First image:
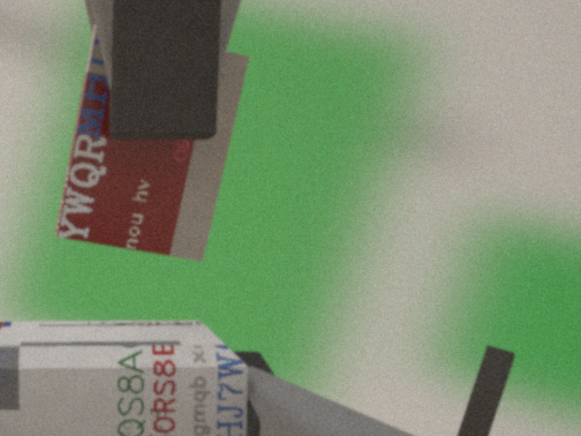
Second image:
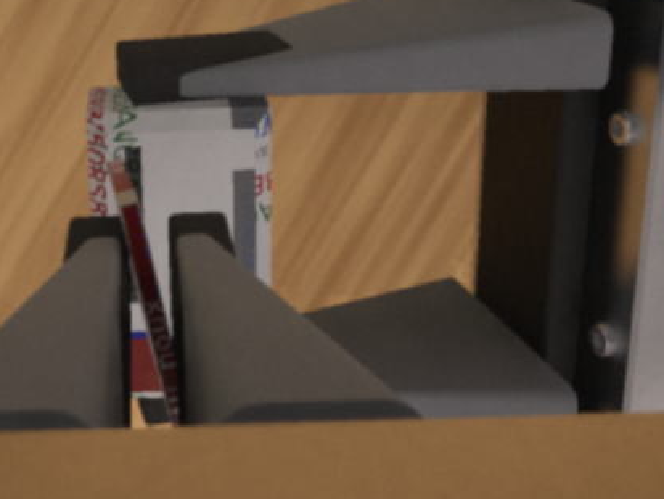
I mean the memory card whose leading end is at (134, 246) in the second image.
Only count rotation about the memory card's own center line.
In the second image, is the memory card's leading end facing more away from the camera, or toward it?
away
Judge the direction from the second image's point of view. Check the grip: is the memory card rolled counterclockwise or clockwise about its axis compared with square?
counterclockwise
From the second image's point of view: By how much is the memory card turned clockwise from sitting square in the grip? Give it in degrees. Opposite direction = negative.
-11
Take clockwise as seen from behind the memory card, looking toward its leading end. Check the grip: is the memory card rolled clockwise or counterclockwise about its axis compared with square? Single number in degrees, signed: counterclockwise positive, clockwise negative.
+11
